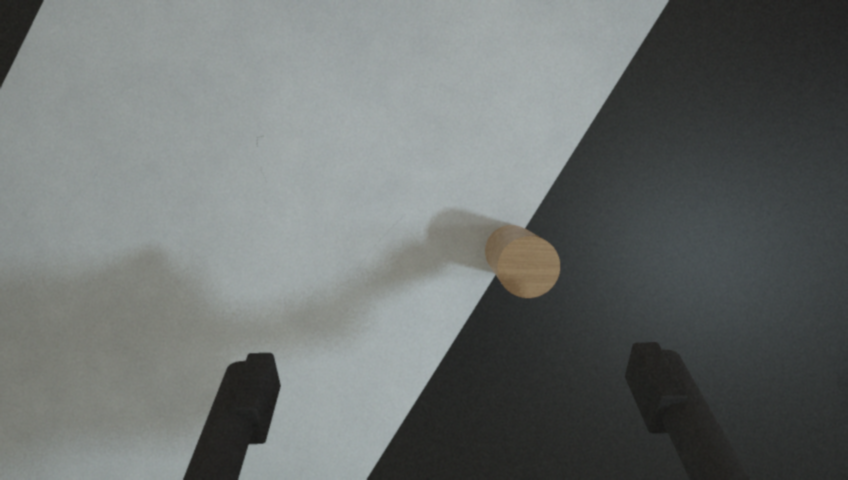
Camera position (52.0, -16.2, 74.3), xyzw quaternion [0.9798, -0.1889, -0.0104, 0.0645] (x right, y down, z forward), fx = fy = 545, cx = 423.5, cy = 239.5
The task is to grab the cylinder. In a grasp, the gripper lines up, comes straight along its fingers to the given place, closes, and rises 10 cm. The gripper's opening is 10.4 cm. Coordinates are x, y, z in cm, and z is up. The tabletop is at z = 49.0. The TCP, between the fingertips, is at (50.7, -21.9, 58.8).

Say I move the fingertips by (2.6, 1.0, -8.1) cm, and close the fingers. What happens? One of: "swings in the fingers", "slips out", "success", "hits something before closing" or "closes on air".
success

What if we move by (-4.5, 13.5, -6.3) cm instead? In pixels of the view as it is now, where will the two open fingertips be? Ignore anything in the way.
(71, 37) and (342, 30)

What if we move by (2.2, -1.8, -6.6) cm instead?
(384, 332) and (633, 325)
